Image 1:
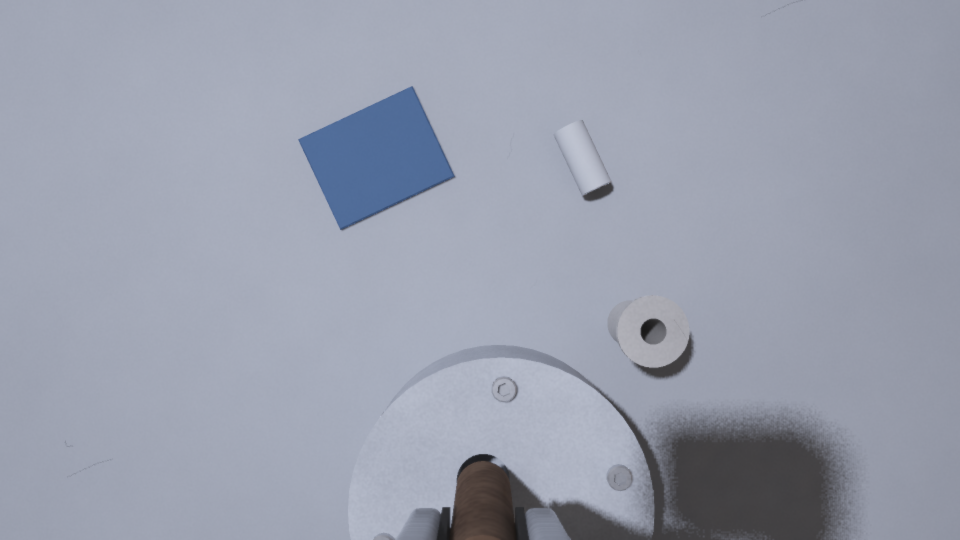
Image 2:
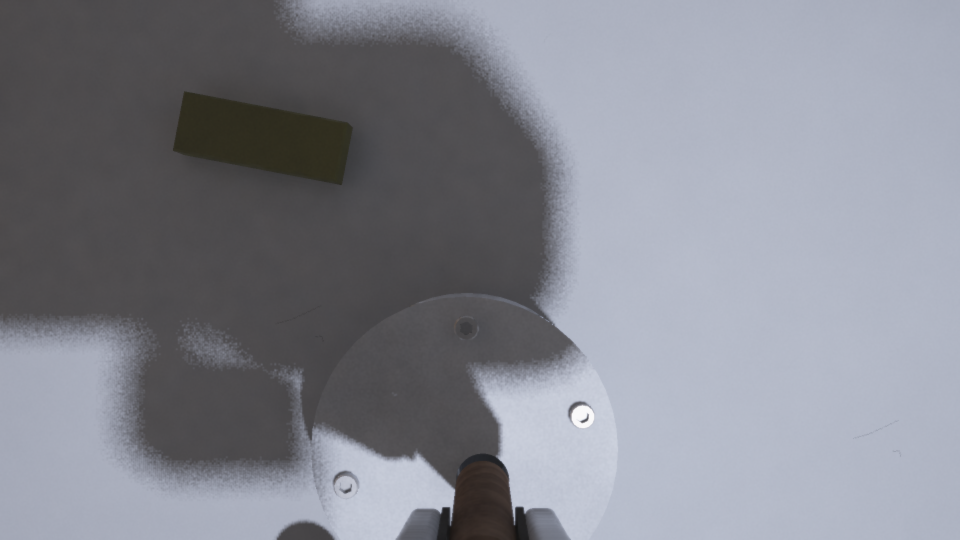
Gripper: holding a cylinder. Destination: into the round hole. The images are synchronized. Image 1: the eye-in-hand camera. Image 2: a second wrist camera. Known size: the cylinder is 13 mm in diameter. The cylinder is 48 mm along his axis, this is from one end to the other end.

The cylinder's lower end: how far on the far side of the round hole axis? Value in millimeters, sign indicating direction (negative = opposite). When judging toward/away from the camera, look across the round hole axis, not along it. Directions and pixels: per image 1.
0.0
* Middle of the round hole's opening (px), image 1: [483, 480]
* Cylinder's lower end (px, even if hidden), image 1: [483, 487]
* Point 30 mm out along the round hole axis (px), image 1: [483, 525]
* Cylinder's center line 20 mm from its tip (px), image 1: [483, 516]
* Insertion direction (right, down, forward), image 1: [0.00, 0.00, 1.00]
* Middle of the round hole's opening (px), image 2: [482, 480]
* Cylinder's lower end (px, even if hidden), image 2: [482, 486]
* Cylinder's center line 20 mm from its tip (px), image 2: [482, 516]
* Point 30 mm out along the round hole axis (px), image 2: [482, 525]
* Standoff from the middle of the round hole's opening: 5.2 mm
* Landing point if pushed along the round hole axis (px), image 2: [482, 480]
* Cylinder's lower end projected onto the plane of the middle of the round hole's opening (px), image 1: [483, 480]
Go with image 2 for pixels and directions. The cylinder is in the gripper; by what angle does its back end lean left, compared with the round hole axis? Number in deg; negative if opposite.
0
